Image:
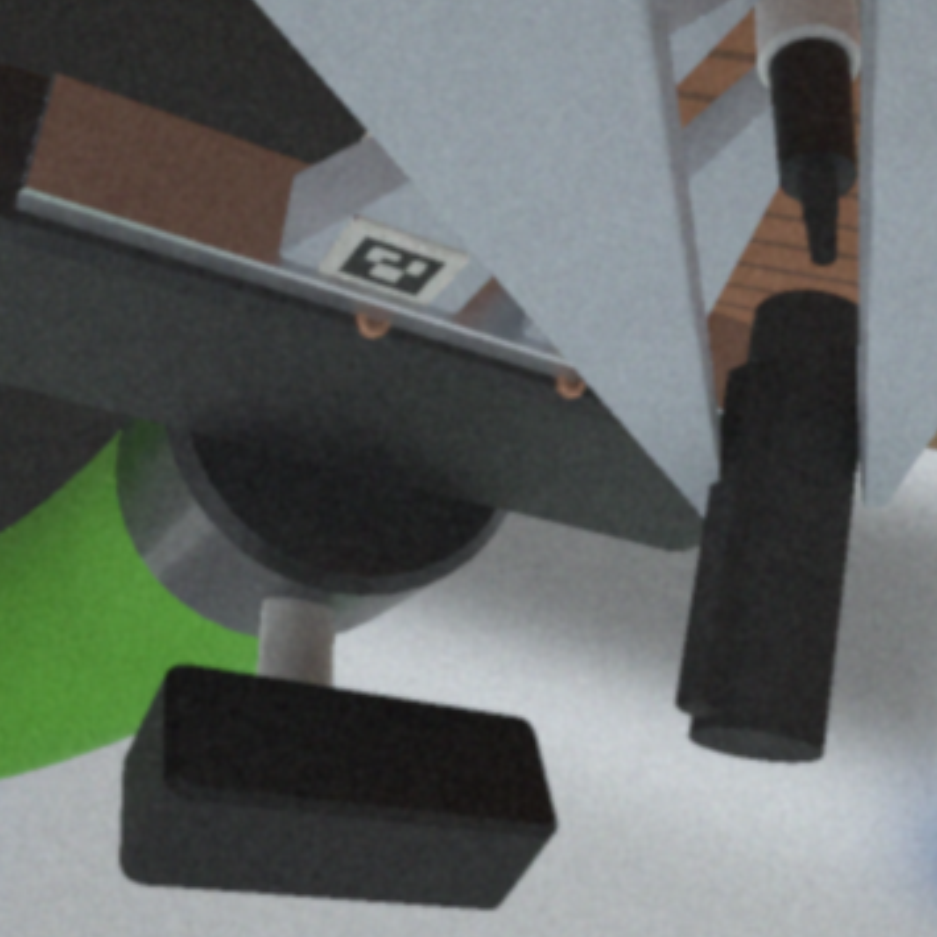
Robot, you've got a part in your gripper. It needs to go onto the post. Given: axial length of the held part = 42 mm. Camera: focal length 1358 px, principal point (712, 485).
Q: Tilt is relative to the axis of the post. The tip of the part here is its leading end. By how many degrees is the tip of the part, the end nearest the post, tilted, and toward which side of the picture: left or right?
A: 10° to the right

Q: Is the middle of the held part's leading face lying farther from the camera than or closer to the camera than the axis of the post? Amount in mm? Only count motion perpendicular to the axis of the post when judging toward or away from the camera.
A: closer, 0.4 mm

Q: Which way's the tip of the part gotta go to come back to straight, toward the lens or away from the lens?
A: Away

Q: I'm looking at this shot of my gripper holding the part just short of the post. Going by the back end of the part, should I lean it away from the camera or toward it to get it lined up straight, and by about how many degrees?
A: Toward the camera, 4°

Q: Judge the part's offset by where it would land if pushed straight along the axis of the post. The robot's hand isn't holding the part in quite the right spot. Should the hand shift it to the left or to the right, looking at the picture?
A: It should shift it to the right.

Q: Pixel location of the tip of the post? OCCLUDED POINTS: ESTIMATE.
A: (824, 258)

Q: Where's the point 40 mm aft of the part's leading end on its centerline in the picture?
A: (757, 728)

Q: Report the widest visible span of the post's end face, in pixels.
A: 27 px

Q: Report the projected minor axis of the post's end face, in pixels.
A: 16 px

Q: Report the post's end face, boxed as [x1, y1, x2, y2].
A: [810, 249, 837, 266]

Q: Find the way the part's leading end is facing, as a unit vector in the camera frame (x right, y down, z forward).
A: [0.15, -0.91, 0.38]

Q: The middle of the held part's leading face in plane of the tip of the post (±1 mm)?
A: no

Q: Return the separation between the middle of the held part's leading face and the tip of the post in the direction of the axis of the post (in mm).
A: 7.4 mm

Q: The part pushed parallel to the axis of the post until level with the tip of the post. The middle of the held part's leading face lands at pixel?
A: (809, 257)

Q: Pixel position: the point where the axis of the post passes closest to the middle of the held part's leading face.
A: (828, 320)

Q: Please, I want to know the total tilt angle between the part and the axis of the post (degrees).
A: 11°
